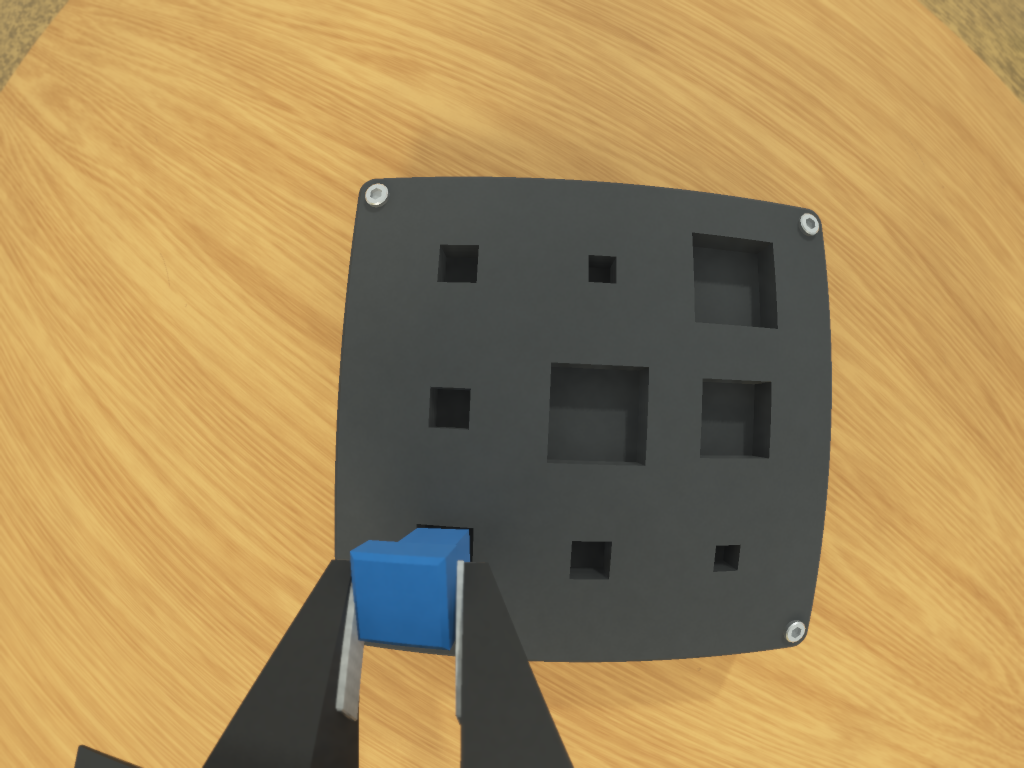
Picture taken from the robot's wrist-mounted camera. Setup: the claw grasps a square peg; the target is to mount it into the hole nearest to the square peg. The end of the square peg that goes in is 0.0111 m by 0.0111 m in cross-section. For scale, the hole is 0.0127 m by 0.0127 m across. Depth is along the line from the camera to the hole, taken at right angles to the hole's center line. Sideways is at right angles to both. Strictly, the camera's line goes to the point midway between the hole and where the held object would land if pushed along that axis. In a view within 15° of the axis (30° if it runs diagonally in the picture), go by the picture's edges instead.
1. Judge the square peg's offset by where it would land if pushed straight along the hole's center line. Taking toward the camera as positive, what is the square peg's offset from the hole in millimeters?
1.4 mm
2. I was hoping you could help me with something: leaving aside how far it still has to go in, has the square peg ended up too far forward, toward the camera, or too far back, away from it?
forward
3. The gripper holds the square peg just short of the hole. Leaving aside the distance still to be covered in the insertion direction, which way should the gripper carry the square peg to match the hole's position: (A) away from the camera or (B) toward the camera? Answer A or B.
A
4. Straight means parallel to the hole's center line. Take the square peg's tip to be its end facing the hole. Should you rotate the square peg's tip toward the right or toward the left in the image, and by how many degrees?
Toward the left, 4°
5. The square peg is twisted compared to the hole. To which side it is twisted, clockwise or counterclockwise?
Counterclockwise
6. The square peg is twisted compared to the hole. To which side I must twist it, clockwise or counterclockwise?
Clockwise
